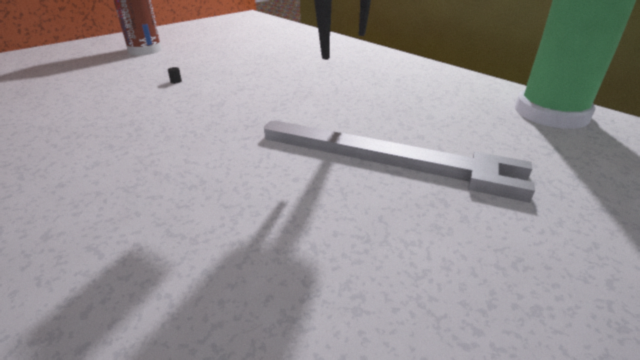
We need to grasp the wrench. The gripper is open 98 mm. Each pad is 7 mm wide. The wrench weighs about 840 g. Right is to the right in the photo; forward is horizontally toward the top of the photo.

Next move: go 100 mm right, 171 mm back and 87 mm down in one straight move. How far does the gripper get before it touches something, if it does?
About 198 mm
